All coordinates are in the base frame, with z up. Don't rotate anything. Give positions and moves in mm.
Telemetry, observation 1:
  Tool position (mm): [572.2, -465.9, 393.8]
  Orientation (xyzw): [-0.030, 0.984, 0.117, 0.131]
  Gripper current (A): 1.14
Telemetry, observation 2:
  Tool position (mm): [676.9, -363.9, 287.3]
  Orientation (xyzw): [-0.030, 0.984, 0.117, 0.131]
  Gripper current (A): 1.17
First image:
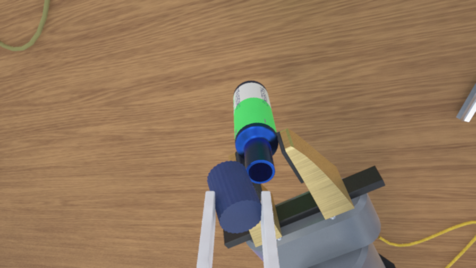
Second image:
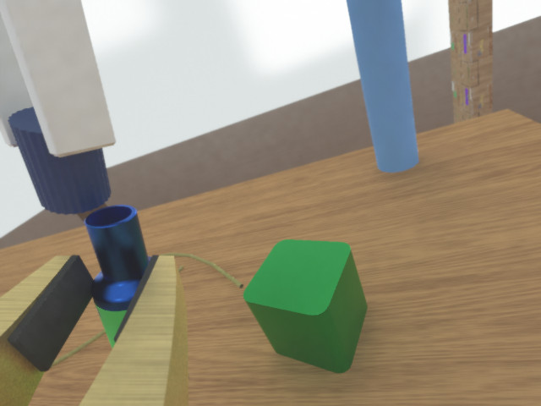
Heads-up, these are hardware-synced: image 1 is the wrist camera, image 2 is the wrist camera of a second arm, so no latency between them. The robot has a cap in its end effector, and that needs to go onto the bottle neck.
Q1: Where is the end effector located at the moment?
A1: [676.9, -363.9, 287.3]

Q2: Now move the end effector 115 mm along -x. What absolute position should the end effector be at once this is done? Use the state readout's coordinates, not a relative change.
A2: [561.9, -363.9, 287.3]

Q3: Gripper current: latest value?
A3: 1.17 A

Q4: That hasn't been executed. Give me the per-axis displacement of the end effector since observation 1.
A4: [104.7, 102.0, -106.5]
